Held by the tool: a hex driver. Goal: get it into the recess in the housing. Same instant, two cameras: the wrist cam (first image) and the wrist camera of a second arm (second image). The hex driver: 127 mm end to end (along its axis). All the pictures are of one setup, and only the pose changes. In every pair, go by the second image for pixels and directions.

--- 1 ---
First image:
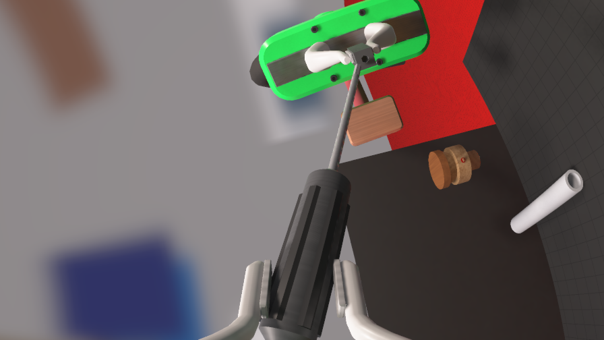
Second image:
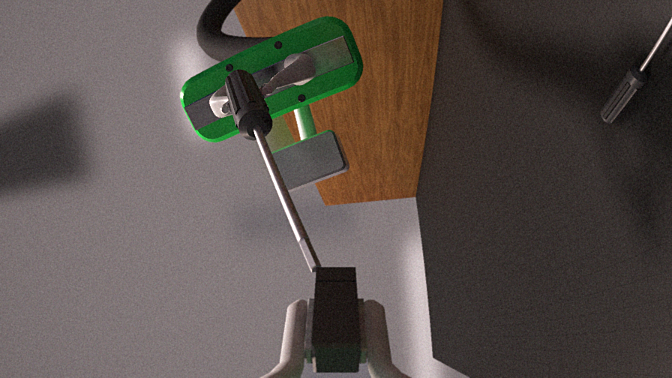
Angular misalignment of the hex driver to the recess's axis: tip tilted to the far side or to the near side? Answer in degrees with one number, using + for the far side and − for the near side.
14
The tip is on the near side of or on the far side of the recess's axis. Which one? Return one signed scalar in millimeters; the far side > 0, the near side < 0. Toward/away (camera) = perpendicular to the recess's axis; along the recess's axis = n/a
-1.4
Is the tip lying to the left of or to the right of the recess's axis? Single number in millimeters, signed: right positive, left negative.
-5.0

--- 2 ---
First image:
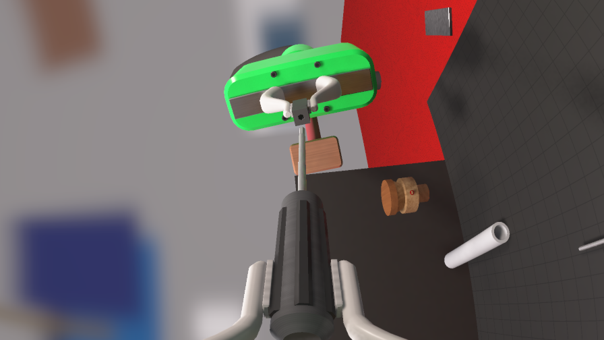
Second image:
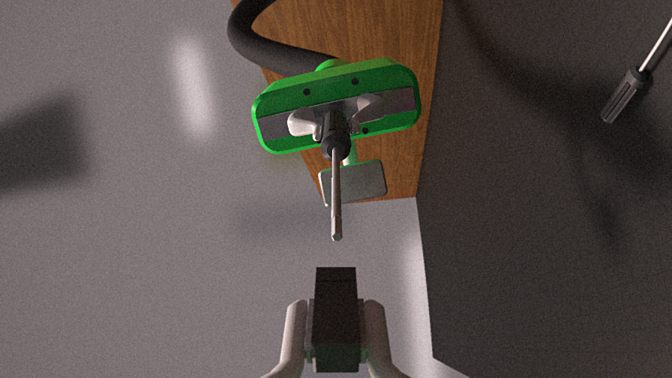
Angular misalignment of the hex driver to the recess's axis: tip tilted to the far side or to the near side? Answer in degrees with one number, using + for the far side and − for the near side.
0
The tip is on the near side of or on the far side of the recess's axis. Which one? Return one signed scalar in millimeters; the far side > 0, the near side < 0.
-1.0
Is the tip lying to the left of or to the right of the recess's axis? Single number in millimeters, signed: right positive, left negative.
0.3

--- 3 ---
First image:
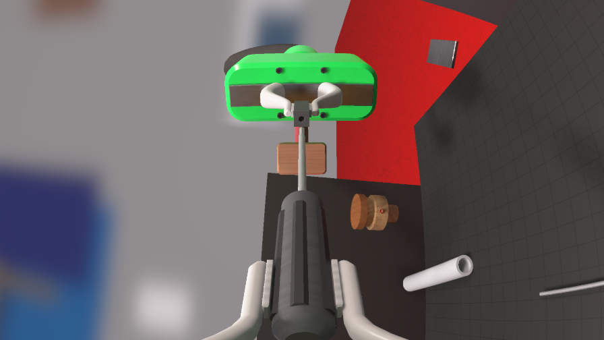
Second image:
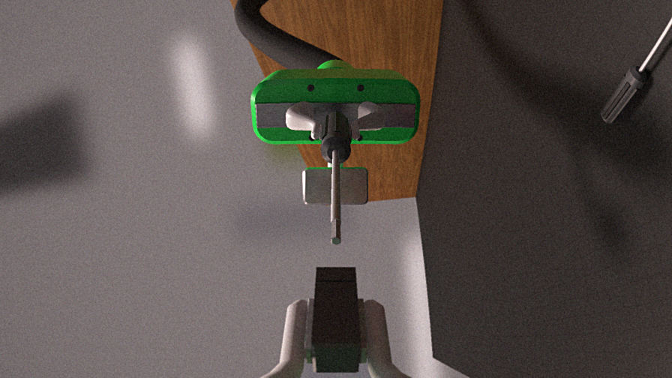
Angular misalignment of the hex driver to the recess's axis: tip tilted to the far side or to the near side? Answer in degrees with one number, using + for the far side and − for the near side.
0
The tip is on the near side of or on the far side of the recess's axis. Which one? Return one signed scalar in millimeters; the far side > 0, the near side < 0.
0.0
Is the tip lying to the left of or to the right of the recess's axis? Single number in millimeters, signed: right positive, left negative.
0.0

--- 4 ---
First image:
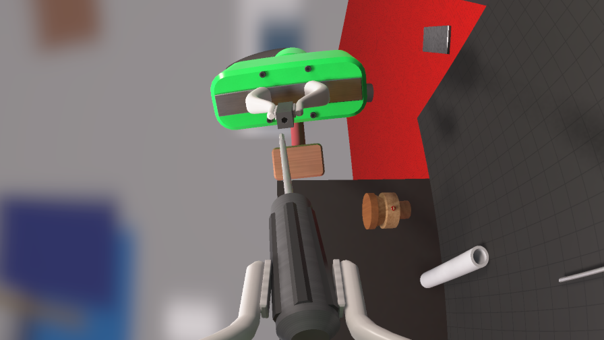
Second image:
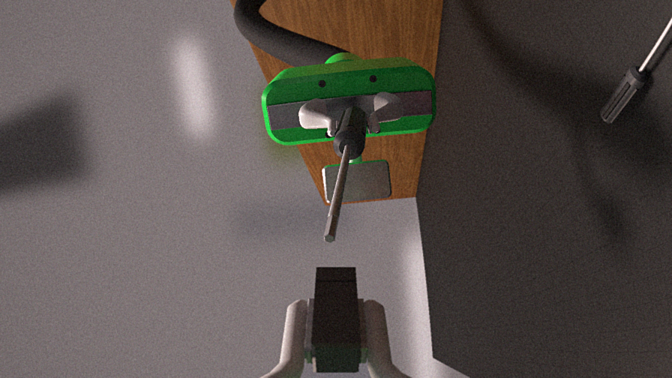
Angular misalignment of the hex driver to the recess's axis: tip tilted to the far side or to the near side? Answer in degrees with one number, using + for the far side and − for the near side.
0
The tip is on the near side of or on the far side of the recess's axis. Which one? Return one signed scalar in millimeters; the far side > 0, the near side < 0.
-4.9
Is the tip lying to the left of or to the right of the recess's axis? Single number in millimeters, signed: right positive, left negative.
-1.9

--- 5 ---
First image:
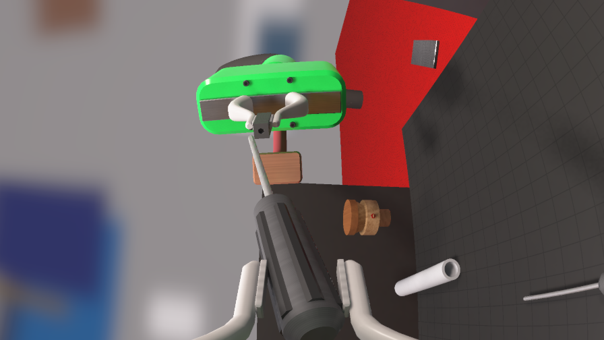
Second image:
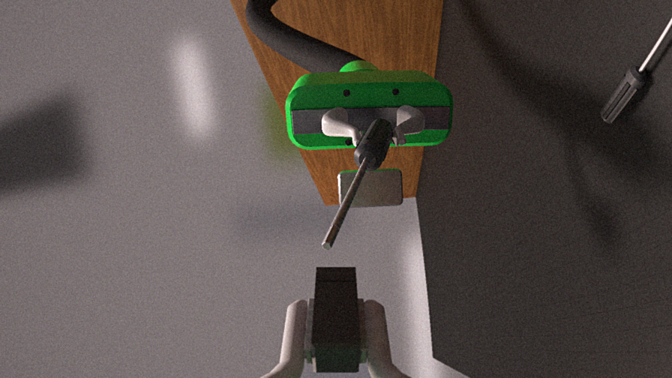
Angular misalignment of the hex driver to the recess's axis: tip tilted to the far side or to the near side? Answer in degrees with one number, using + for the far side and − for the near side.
0
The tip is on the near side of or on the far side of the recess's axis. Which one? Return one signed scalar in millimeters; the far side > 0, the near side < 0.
4.1
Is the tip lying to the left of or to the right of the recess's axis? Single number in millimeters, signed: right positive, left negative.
-2.8
